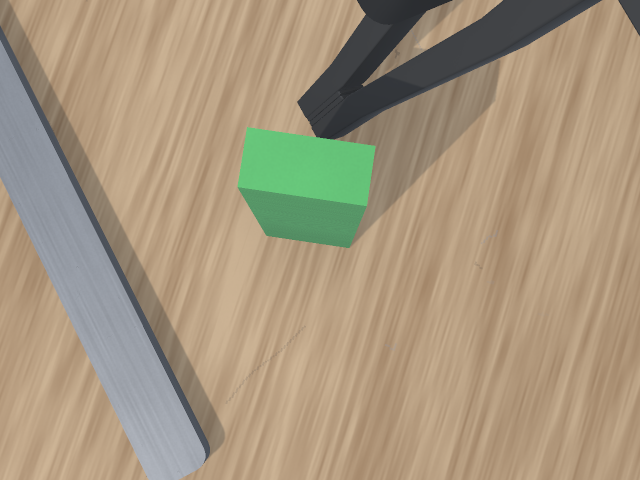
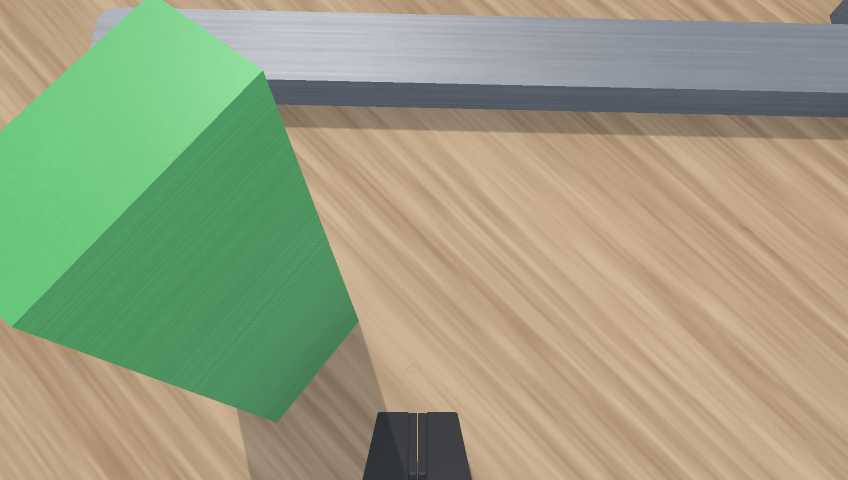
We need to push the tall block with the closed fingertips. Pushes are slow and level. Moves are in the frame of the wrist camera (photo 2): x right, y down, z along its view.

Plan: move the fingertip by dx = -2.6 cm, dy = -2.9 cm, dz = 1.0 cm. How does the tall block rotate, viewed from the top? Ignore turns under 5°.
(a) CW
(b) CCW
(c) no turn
b

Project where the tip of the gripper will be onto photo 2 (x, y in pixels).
(317, 313)

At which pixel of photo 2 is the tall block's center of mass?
(240, 296)

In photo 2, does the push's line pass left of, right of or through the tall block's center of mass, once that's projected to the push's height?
Right of it

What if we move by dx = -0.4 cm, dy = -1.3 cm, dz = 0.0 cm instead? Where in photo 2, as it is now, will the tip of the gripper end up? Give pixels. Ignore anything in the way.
(402, 385)

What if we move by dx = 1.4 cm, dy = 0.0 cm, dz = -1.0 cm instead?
(477, 449)

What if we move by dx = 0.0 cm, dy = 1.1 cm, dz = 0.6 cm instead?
(419, 473)

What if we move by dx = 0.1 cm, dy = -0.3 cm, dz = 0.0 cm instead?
(419, 423)
